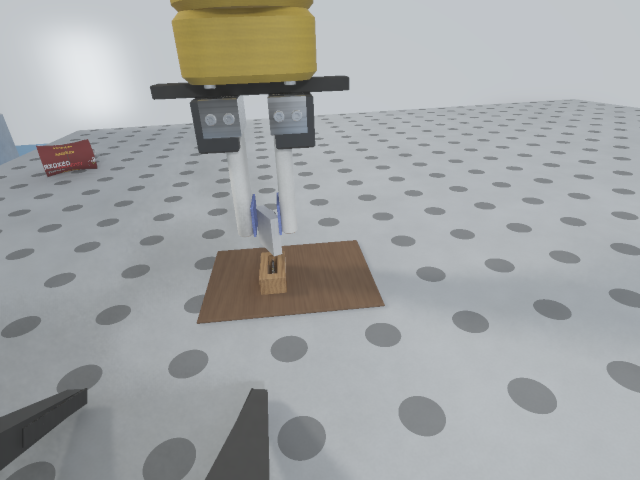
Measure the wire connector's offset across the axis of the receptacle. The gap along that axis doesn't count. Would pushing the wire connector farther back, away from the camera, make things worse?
Yes
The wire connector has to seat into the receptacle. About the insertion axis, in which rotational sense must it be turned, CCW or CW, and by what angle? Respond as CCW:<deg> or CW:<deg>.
CW:25
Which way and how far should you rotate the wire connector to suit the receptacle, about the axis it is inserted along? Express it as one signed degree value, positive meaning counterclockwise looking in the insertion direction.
-25°
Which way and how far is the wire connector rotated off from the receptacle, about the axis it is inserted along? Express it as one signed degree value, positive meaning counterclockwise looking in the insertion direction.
+25°
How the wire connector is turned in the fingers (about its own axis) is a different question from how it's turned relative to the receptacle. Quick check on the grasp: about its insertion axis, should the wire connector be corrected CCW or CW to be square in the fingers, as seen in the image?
CW
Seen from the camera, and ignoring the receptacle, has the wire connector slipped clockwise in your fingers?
No
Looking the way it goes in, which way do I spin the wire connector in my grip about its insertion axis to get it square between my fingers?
Clockwise
